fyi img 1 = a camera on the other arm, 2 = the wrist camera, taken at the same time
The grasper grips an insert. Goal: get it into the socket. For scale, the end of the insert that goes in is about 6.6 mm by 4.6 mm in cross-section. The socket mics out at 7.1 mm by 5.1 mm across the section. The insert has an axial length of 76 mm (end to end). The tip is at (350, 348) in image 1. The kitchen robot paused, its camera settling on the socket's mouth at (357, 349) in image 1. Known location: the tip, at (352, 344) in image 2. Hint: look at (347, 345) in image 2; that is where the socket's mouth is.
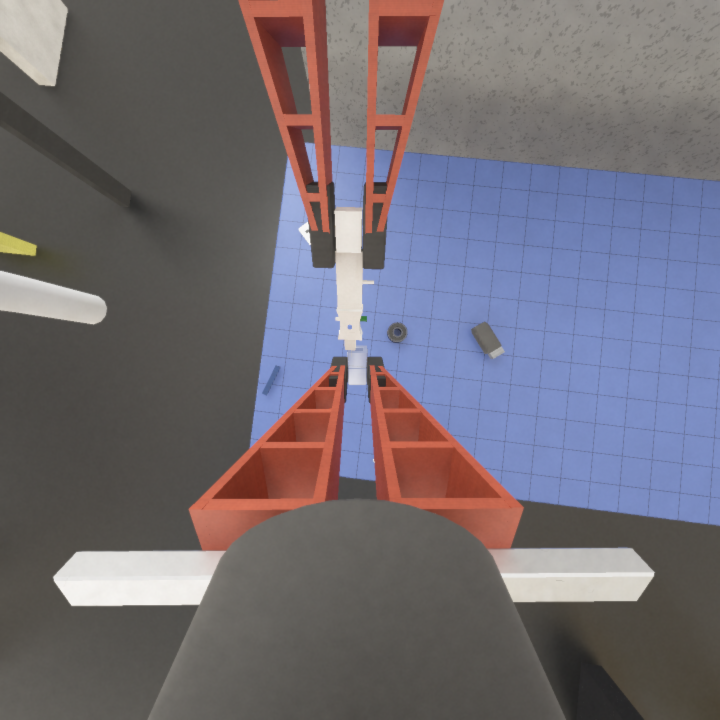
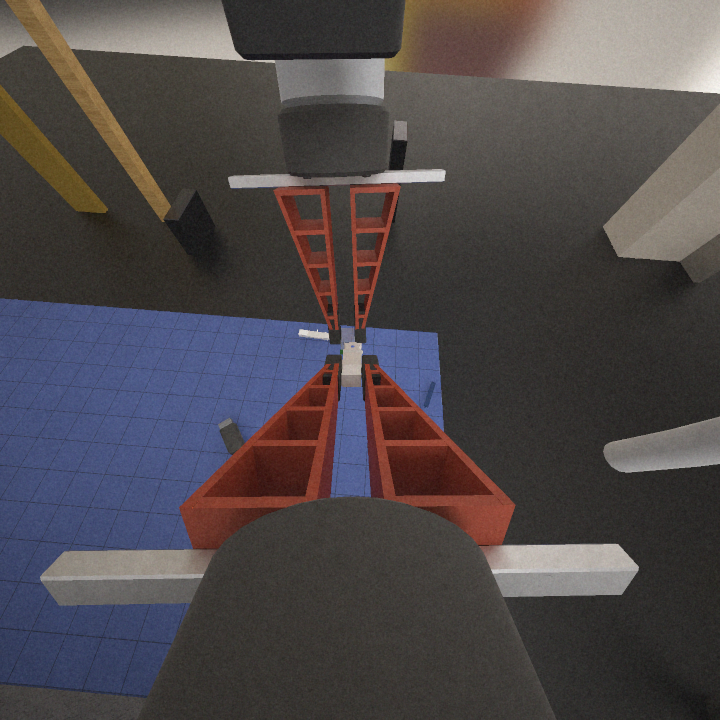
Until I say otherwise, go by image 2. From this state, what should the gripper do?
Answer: Tilt the insert's rear end 13° to the far side, pivoting on its tip. Roll it 3° counterclockwise, as seen from its rear end. Move the insert 4.2 mm left and 1.6 mm to the far side. Then push it straight in.
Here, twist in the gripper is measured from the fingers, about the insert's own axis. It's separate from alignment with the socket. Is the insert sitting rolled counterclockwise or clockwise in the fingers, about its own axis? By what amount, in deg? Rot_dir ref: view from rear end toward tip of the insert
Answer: Unclear from this view: probably between 8° clockwise and 28° counterclockwise. I'd look again from closer, or from another side.
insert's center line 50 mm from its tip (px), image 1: (349, 269)
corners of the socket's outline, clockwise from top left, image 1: (351, 347), (363, 347), (363, 350), (351, 350)
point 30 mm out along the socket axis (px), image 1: (357, 301)
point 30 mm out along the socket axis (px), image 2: (347, 364)
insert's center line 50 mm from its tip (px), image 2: (351, 365)
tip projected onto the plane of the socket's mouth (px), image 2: (352, 343)
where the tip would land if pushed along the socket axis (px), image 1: (350, 350)
